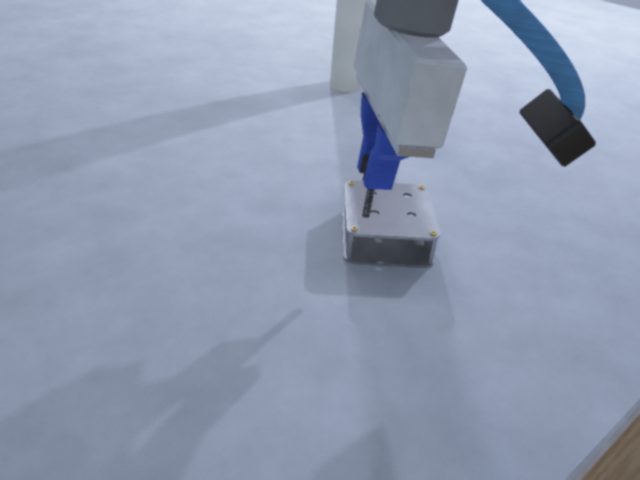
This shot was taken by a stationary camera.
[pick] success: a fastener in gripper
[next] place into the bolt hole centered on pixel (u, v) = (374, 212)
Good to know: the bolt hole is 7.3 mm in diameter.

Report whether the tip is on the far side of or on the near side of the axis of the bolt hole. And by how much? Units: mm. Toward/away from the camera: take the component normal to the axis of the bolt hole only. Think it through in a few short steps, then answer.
Tip at [365, 216], bolt hole at [374, 212]
Gap along the axis ≈ 14.6 mm
Pushed straight in, it lands at [363, 232]
Its miss has a component of 21.6 px to the near side
Scale that way ≈ 0.74 px/mm
Offset = 21.6 / 0.74 = 29.2 mm
=> Near side, 29.2 mm
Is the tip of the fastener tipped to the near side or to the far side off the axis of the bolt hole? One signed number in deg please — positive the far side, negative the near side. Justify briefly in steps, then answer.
If it were straight, the fastener would be seen about 57° from end-on
It's seen about 58° from end-on
Its rear end leans 58 - 57 = 1° to the far side, so its tip points to the near side
=> -1
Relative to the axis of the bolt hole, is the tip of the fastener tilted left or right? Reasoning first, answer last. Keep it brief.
Tip at [365, 216]
20 mm back along its center line: [370, 191]
If it were straight, that would be at [368, 192]
The difference has a component of 1.8 px right
At about 1.45 px/mm, that's 1.8 / 1.45 = 1.2 mm
Its rear end leans asin(1.2 / 20) = 3° that way, so its tip points left
=> Left
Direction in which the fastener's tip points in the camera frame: [-0.12, 0.81, 0.57]
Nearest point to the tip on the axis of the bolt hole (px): [376, 196]
